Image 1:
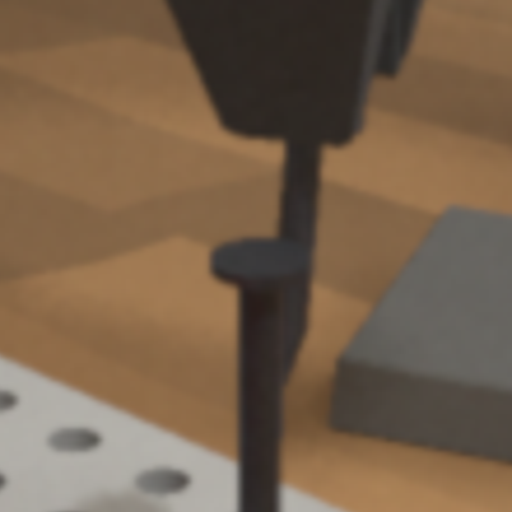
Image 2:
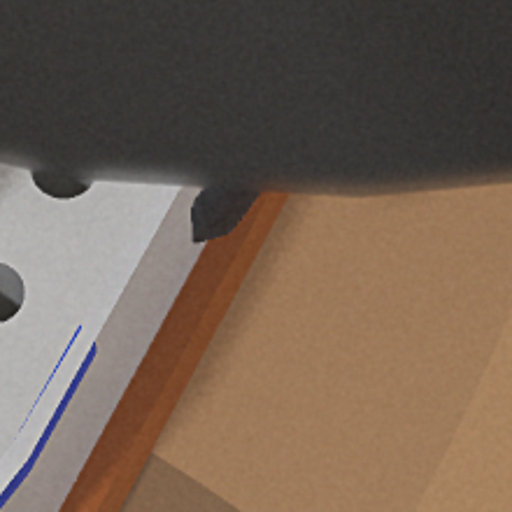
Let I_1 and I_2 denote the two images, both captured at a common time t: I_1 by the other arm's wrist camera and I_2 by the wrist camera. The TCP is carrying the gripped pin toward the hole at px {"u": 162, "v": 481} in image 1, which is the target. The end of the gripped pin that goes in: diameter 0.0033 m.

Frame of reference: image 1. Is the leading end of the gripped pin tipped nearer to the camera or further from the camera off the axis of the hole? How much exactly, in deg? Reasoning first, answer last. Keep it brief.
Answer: If it were straight, the gripped pin would be seen about 64° from end-on
It's seen about 77° from end-on
Its back end leans 77 - 64 = 13° further from the camera, so its leading end points nearer to the camera
Answer: 13 degrees nearer

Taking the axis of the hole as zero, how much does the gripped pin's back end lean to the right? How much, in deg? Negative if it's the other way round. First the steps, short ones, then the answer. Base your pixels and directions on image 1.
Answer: Leading end at (284, 385)
10 mm back along its center line: (293, 270)
If it were straight, that would be at (285, 277)
The difference has a component of 9.4 px to the right
At about 11.93 px/mm, that's 9.4 / 11.93 = 0.8 mm
Its back end leans asin(0.8 / 10) = 5° that way, so its leading end points to the left
Answer: 5

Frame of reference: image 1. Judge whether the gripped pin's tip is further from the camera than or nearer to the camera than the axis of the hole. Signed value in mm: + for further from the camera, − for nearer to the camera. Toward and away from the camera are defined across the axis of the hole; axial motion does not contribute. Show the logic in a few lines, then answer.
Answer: Image 1: leading end at (284, 385), hole at (162, 481)
Image 2: leading end at (195, 240), hole at (63, 168)
Let g be the gap along the axis, d the offset away from image 1's camera, and s the offset to the right in image 1
s ≈ 10.4 mm
In image 1 it looks 8.0 mm out along the axis: 0.89 g + 0.46 d - 0.01 s = 8.0
In image 2 it looks 8.9 mm across the axis (right is positive): 0.97 d + 0.25 s = 8.9
Solving: g = 5.7 mm, d = 6.5 mm
Answer: 6.5

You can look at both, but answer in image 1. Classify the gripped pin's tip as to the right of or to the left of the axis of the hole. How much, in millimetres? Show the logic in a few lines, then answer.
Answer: Leading end at (284, 385), hole at (162, 481)
Gap along the axis ≈ 5.8 mm
Pushed straight in, it lands at (284, 445)
Its miss has a component of 122.1 px to the right
Scale that way ≈ 11.78 px/mm
Offset = 122.1 / 11.78 = 10.4 mm
Answer: 10.4 mm right
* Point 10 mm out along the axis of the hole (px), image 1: (160, 373)
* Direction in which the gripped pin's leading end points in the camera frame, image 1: [-0.07, 0.97, 0.21]
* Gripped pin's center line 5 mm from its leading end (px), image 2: (214, 213)
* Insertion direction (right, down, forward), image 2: [-0.10, 0.34, 0.94]
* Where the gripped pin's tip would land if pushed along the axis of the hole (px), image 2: (192, 270)
